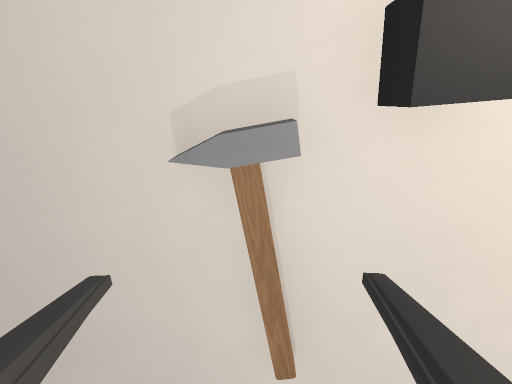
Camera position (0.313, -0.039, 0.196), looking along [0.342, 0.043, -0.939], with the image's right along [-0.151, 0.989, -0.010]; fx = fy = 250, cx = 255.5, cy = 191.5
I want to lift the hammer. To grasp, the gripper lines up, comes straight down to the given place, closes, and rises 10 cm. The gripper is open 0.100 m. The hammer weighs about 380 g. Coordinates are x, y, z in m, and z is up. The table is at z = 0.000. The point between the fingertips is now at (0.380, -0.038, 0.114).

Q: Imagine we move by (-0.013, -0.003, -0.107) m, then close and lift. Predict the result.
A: It's held firmly, and lifts cleanly.

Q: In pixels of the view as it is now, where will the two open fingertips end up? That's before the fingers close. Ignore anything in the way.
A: (182, 174) and (310, 172)

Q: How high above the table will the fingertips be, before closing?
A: 0.008 m
